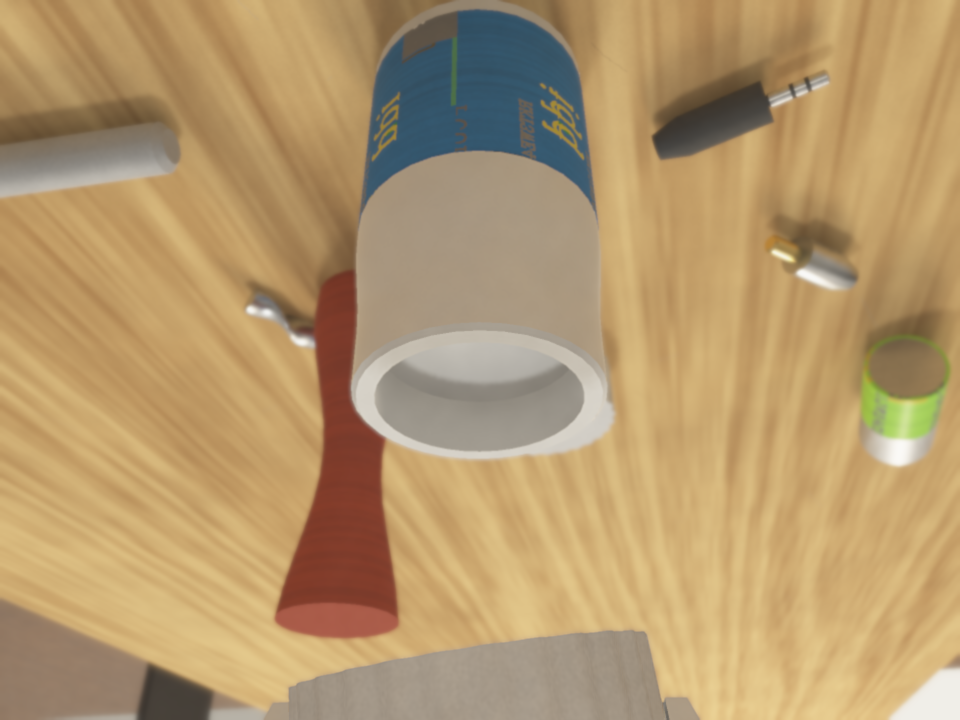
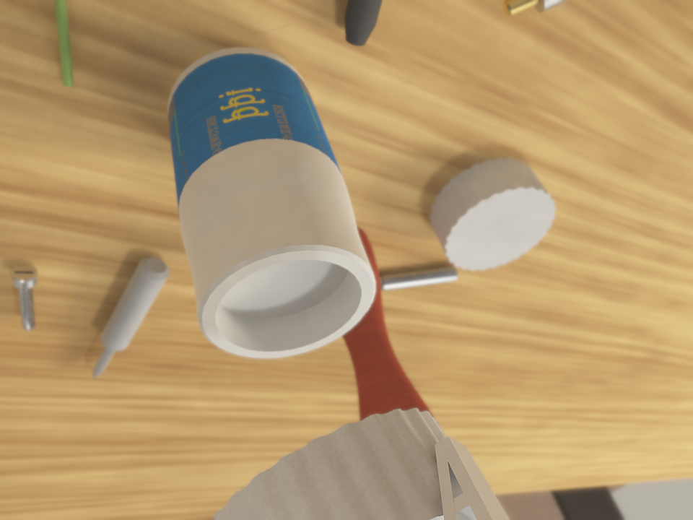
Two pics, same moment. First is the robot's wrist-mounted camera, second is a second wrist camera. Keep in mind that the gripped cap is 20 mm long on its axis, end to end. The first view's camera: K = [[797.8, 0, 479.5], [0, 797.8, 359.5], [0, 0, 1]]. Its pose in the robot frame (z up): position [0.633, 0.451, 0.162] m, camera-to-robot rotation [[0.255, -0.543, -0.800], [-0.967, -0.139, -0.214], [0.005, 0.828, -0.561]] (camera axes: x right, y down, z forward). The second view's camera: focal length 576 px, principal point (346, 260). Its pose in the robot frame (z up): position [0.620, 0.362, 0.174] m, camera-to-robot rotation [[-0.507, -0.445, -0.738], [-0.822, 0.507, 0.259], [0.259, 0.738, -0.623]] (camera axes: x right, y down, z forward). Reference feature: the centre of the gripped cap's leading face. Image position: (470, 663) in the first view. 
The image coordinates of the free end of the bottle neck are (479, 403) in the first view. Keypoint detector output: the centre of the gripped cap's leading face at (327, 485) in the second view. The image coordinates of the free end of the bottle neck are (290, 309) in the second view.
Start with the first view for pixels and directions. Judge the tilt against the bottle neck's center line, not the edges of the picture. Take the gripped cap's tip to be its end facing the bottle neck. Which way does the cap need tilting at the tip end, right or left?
Right
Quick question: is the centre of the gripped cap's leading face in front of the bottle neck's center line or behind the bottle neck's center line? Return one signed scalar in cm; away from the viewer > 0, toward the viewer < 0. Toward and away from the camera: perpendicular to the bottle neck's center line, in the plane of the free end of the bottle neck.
-0.1
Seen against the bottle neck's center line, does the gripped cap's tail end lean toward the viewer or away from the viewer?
Away
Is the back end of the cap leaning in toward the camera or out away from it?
away
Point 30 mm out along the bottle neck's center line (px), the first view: (480, 563)
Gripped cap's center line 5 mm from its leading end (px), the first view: (475, 699)
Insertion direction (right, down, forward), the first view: [-0.01, -0.83, 0.56]
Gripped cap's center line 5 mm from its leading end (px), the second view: (338, 508)
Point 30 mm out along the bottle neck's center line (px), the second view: (317, 415)
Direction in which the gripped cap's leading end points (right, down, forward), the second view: [-0.46, -0.68, 0.57]
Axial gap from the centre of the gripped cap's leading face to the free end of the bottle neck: 4.5 cm
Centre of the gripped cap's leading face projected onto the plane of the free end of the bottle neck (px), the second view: (285, 312)
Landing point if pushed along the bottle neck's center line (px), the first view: (470, 401)
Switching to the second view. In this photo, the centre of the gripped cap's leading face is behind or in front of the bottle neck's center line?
Behind
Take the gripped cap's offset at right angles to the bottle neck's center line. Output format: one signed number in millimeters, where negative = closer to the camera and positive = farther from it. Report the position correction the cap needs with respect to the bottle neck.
-1
